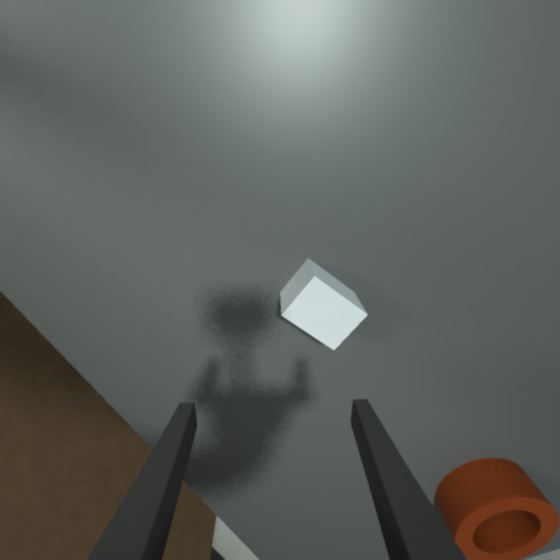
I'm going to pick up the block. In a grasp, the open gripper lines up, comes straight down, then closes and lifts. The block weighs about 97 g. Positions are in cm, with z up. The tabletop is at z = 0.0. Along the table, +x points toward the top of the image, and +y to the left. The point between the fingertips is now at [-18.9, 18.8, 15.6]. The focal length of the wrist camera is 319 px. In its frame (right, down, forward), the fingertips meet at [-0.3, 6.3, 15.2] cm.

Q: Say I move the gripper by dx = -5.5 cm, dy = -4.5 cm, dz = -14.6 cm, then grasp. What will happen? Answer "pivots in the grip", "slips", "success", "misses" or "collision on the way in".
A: misses

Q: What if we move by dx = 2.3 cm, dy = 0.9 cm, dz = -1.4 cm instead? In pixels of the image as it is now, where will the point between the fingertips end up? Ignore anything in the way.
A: [254, 354]

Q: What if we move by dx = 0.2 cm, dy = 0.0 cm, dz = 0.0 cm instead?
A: [274, 409]

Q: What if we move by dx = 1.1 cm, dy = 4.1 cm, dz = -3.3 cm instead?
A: [200, 353]

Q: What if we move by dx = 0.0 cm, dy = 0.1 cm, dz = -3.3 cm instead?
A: [271, 369]

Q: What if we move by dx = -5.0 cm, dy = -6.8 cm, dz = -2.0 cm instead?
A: [389, 450]

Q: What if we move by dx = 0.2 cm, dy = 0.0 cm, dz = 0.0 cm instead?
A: [274, 408]

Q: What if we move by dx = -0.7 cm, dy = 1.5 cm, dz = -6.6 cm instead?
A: [250, 348]

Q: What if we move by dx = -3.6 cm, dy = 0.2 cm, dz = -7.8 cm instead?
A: [271, 371]
